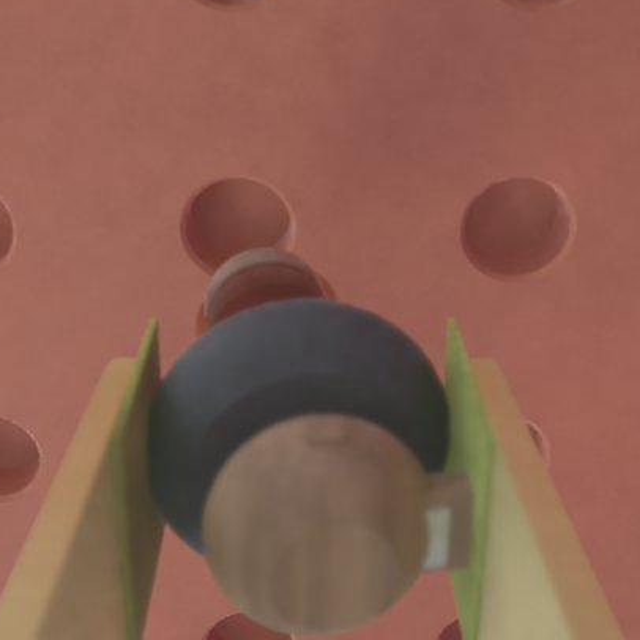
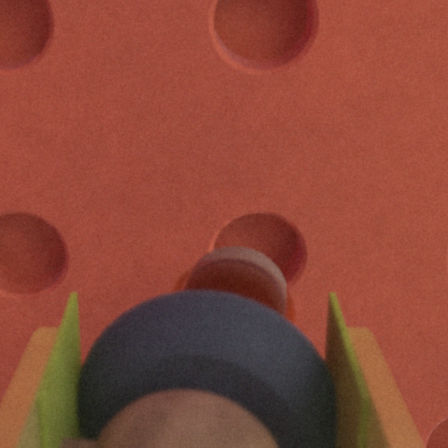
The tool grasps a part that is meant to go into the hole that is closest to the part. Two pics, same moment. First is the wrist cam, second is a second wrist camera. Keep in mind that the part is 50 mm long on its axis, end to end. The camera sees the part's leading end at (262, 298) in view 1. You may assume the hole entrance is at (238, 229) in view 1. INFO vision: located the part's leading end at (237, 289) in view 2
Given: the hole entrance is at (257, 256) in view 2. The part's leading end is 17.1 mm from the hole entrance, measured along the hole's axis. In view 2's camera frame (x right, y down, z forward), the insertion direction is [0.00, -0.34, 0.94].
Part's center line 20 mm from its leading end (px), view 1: (283, 380)
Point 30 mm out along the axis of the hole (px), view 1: (221, 328)
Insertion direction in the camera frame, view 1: [0.00, -0.34, 0.94]
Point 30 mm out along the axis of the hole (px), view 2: (271, 350)
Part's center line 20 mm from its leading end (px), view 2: (219, 360)
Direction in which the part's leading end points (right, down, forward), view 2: [0.16, -0.33, 0.93]
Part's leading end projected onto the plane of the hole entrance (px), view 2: (233, 242)
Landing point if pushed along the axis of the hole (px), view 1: (267, 245)
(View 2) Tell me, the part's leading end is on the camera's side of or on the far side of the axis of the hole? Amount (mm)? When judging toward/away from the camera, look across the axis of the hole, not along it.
3.1 mm to the camera's side
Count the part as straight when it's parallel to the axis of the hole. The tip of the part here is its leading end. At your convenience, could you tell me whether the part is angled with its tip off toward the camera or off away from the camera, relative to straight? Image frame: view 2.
Away
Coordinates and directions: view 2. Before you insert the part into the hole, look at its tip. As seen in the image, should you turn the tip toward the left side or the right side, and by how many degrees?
The left side, 8.9 degrees
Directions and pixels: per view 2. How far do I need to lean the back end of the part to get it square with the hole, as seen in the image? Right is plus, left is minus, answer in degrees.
8.9°
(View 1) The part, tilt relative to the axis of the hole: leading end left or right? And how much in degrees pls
9.1° left
